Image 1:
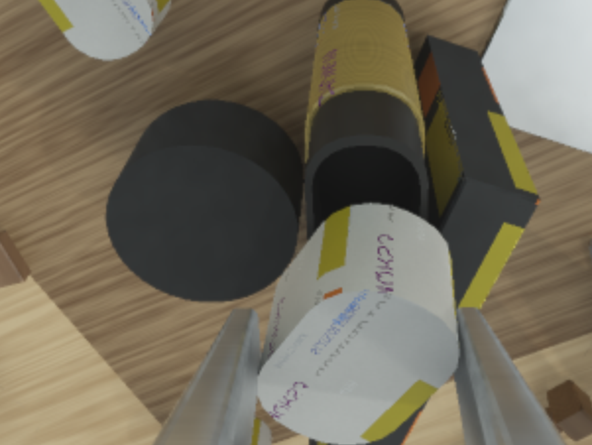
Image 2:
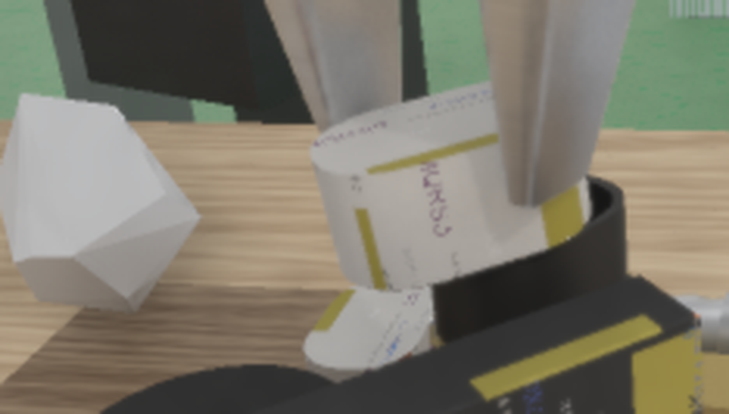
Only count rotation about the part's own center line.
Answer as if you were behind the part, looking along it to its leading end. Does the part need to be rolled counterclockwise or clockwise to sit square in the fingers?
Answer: counterclockwise
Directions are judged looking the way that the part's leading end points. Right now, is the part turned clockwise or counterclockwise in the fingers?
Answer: clockwise
